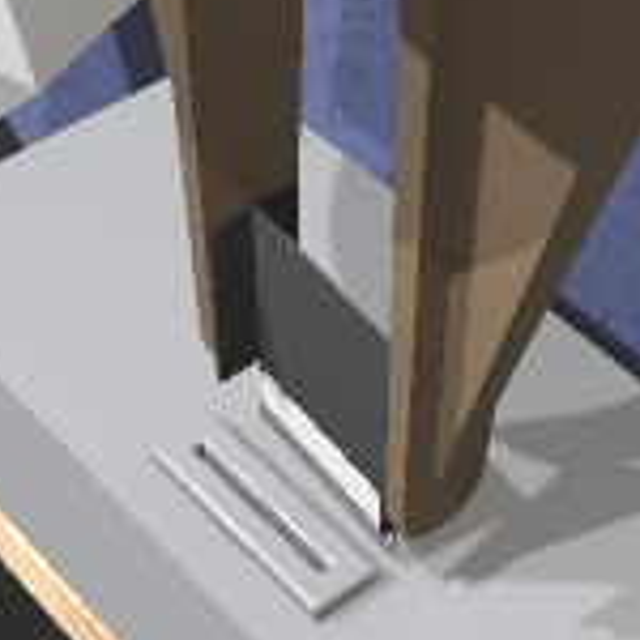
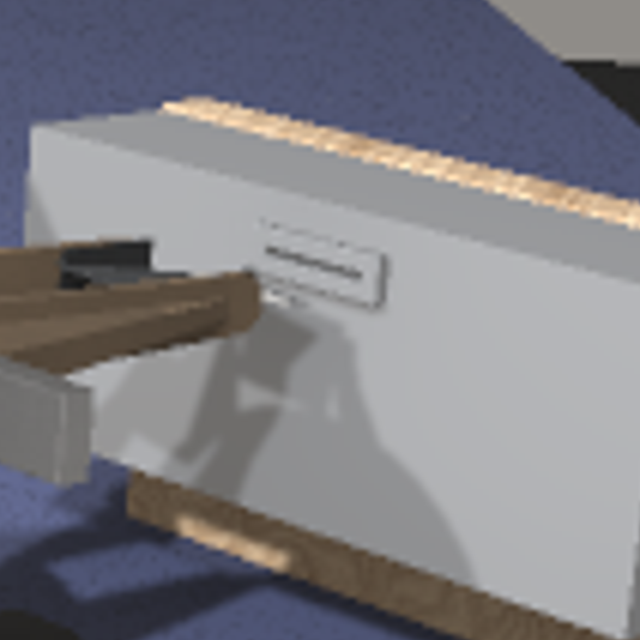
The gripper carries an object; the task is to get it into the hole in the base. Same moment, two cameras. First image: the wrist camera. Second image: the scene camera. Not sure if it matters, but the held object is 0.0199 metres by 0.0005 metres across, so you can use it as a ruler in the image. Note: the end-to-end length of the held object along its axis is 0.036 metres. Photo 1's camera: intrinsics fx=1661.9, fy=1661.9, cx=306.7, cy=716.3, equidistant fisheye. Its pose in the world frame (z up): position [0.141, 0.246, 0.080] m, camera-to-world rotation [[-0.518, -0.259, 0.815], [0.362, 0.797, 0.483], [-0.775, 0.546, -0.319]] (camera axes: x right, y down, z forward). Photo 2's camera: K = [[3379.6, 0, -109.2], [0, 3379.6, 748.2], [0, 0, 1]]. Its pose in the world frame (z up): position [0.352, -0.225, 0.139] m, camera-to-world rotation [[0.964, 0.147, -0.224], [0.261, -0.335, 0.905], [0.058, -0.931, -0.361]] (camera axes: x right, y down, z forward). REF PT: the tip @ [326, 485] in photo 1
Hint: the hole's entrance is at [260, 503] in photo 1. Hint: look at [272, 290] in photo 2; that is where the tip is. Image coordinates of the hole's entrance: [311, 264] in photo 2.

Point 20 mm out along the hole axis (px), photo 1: [251, 366]
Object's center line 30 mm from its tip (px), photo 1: [331, 324]
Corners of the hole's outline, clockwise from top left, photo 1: [192, 447], [203, 440], [331, 563], [320, 570]
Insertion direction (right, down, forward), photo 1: [0.02, 0.52, 0.85]
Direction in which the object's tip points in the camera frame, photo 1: [0.00, 0.32, 0.95]
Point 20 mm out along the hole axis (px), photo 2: [225, 278]
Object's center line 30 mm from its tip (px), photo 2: [121, 279]
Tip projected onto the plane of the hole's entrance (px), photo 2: [287, 287]
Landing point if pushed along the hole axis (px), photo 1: [326, 507]
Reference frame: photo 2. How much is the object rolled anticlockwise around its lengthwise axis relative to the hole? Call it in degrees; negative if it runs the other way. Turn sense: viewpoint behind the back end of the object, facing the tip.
0
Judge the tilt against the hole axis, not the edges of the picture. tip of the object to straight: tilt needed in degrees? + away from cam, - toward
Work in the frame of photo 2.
+8°
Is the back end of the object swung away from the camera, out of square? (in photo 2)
Yes
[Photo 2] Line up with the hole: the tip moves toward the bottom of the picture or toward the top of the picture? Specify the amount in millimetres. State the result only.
Up, 3.0 mm
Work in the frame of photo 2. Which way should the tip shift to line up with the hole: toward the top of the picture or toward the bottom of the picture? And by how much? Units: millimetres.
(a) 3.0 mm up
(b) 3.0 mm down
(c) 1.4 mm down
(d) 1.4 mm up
a
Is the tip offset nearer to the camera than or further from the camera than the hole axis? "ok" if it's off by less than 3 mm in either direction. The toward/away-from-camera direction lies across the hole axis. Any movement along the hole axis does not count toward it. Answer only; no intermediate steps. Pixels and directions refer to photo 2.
Further
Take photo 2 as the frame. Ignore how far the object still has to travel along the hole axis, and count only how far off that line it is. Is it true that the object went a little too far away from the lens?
Yes
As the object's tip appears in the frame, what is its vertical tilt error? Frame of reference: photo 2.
Tip tilted down
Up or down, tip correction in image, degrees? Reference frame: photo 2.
Up 10°
